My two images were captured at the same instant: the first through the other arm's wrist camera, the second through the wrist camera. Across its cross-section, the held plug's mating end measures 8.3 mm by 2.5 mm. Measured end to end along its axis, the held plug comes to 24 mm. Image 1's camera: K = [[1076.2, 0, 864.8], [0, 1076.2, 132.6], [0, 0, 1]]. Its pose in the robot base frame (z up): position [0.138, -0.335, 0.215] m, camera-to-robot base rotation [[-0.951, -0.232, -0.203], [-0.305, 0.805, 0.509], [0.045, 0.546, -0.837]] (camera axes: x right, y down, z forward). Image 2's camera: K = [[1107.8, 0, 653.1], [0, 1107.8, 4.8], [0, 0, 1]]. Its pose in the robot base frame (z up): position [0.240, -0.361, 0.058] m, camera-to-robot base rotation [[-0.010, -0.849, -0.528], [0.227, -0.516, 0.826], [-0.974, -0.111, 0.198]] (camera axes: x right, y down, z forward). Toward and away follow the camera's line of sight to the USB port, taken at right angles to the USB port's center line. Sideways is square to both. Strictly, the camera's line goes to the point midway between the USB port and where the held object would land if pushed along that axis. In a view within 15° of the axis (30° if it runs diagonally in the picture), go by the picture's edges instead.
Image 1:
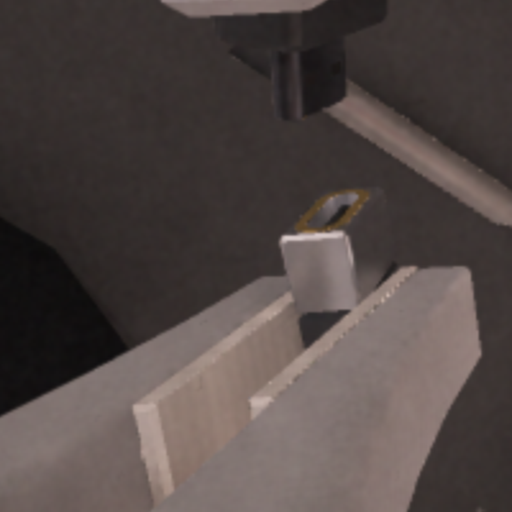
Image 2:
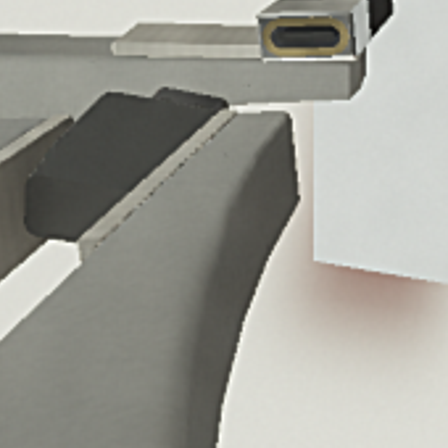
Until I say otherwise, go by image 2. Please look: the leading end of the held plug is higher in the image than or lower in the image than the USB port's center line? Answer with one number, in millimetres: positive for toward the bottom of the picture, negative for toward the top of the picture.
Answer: 3.9

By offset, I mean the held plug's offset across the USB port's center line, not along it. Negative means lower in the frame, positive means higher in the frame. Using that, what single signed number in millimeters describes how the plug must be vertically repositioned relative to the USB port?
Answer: +3.9 mm

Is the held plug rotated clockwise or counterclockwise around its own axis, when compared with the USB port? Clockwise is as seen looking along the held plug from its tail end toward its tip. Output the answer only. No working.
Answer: clockwise

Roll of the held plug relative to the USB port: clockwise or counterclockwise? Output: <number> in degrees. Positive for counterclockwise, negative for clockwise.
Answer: -14

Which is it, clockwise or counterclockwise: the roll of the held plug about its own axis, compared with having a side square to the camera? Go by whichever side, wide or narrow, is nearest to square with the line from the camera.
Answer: counterclockwise

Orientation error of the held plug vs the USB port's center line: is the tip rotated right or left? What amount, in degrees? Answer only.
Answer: 0°

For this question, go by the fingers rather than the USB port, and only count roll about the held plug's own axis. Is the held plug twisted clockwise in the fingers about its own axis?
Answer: yes

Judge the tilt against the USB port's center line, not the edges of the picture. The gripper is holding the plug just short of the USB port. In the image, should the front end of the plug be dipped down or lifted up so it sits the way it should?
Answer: down

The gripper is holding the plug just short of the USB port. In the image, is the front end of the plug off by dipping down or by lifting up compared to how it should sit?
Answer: up

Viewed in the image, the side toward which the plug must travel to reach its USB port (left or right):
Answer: Right

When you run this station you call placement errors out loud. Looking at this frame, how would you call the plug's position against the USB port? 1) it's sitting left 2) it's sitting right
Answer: 1
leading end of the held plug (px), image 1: (312, 108)
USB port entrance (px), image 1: (333, 210)
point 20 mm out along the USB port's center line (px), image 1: (291, 12)
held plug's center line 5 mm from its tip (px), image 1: (308, 53)
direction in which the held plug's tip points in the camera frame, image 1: [-0.11, 0.94, 0.31]
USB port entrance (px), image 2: (305, 36)
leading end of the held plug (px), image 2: (193, 101)
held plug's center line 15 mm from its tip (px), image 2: (139, 167)
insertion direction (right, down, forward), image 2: [-0.02, -0.23, 0.97]
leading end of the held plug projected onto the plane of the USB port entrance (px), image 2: (234, 67)
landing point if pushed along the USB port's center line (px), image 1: (341, 247)

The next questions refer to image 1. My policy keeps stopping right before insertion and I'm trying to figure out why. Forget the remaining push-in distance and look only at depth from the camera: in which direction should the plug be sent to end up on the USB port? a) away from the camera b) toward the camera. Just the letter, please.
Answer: a

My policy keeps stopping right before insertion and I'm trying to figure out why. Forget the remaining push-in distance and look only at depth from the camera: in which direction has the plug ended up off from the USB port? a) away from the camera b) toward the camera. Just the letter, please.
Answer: b
